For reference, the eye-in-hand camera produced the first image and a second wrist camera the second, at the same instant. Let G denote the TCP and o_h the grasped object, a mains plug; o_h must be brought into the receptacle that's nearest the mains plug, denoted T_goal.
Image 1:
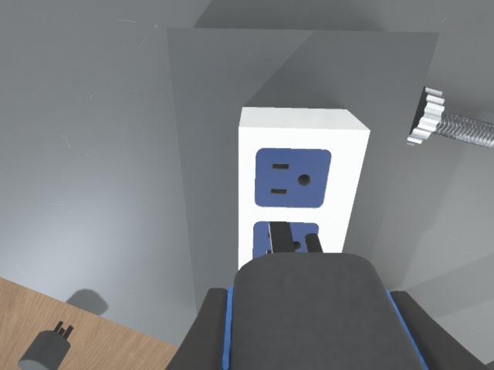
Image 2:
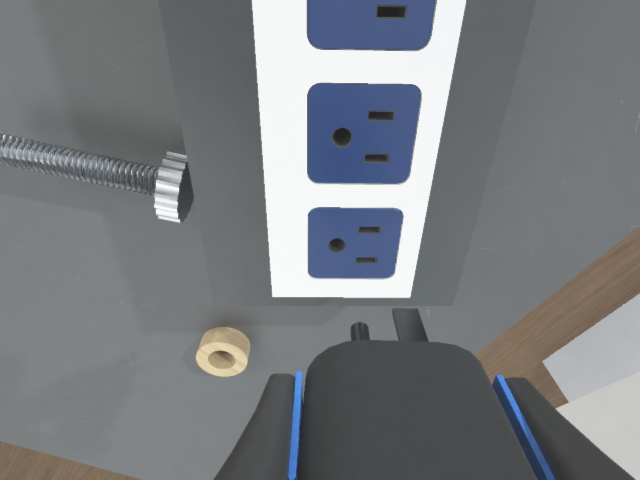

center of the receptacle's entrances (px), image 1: (291, 179)
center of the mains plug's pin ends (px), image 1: (293, 237)
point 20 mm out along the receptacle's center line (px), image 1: (296, 203)
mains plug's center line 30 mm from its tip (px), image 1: (311, 326)
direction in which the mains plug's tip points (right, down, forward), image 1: [-0.01, -0.55, 0.83]
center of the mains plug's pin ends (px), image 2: (381, 328)
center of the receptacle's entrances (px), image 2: (353, 245)
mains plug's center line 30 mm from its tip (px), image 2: (401, 436)
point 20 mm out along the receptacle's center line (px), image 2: (359, 280)
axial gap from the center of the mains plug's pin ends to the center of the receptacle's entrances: 40.2 mm
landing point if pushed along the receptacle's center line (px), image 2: (363, 245)
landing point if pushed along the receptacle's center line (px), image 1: (282, 179)
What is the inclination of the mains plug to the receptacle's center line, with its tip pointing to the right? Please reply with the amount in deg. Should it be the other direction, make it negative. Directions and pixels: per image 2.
+1
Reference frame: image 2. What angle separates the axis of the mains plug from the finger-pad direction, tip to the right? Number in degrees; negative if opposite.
+1
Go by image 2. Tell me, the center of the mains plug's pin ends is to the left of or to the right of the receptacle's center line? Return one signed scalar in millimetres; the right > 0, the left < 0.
+3.6
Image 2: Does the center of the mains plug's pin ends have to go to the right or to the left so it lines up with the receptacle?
left
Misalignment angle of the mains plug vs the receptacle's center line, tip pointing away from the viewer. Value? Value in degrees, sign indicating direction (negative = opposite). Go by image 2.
+5
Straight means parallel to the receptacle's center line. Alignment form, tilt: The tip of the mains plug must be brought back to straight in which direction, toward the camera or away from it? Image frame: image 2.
The tip must be brought back 5° toward the camera.
